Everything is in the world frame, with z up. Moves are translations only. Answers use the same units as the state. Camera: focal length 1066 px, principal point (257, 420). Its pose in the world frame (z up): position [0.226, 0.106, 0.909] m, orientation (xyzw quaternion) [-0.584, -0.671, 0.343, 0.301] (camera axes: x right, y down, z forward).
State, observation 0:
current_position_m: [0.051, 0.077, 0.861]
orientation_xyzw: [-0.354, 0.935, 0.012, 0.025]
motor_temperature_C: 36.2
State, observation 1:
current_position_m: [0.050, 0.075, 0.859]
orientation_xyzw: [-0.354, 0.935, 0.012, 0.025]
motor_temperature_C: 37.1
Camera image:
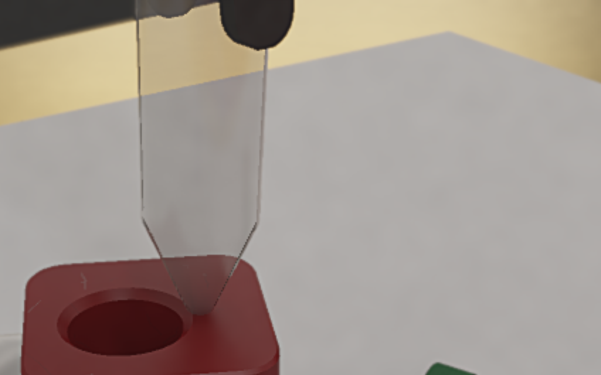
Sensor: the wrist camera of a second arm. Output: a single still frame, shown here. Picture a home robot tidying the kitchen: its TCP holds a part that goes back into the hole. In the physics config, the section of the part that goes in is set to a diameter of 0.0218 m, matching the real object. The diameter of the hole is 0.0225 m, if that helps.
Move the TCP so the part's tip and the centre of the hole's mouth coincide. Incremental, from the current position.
[0.005, -0.014, -0.001]
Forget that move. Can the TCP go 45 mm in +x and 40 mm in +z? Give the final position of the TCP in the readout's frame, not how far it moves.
[0.095, 0.075, 0.899]
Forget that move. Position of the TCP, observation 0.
[0.051, 0.077, 0.861]
